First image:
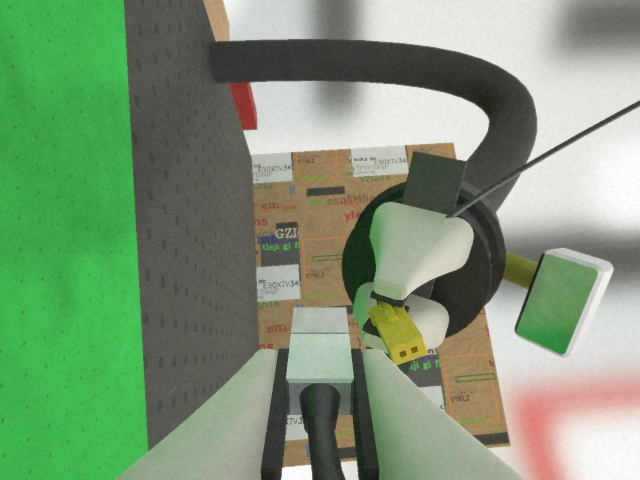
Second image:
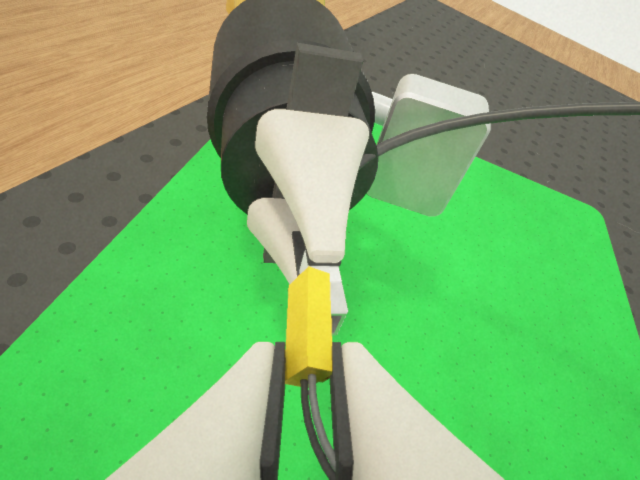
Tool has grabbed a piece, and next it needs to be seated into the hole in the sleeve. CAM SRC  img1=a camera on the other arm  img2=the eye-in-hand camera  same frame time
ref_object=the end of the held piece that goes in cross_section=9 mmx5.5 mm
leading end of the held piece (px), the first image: [408, 351]
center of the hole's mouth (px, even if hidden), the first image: [319, 322]
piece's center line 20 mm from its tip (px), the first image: [388, 314]
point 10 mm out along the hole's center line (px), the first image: [319, 299]
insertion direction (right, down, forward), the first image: [0.00, 0.39, -0.92]
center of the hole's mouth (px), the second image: [327, 325]
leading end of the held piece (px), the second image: [309, 278]
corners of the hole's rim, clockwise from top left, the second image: [320, 315], [342, 315], [334, 333], [313, 334]
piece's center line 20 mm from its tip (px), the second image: [307, 365]
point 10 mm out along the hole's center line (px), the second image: [333, 359]
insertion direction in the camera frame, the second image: [-0.14, -0.73, 0.66]
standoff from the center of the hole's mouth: 1.1 mm
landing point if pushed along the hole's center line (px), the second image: [308, 274]
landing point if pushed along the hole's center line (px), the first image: [409, 354]
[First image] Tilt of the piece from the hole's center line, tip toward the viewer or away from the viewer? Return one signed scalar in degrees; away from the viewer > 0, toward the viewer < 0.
-6
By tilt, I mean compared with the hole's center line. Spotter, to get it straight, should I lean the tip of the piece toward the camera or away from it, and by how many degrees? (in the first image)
Away from the camera, 6°
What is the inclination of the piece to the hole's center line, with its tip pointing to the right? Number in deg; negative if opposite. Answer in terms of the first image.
6
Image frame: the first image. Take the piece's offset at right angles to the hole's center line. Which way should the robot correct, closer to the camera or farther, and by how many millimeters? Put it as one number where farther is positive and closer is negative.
-13.5 mm
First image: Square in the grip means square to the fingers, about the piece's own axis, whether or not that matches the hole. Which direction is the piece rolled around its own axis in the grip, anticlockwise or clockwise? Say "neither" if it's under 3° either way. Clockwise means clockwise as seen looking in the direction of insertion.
clockwise
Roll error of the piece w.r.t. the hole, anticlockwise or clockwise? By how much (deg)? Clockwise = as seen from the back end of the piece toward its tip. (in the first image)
clockwise, 19°
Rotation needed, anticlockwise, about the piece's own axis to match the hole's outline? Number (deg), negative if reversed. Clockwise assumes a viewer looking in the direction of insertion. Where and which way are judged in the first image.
19
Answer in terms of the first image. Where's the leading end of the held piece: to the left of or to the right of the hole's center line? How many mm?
right, 20.0 mm
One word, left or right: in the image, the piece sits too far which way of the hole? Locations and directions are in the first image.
right
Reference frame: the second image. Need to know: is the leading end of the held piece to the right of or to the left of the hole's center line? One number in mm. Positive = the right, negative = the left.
-2.7
